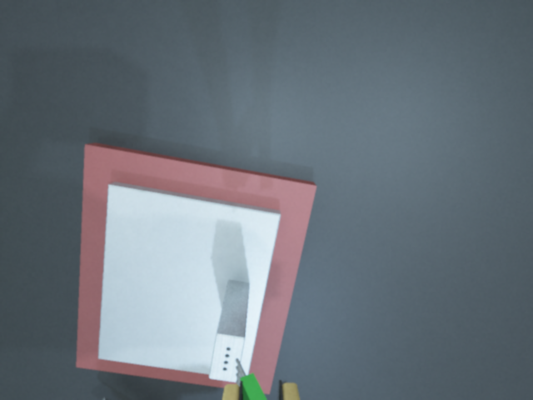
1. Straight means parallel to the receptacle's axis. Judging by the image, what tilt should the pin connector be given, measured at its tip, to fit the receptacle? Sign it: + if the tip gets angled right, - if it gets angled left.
25°

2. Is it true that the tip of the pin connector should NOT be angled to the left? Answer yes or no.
yes

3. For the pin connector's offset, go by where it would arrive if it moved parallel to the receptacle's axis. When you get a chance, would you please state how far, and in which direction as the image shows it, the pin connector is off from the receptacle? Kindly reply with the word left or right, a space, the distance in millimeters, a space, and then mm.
right 3 mm

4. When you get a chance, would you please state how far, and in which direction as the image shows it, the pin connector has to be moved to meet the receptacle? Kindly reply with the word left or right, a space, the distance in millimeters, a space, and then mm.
left 3 mm

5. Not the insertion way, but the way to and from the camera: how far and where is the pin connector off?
7 mm too close to the camera

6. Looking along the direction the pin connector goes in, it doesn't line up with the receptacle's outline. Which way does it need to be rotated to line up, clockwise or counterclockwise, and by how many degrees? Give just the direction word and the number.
clockwise 10
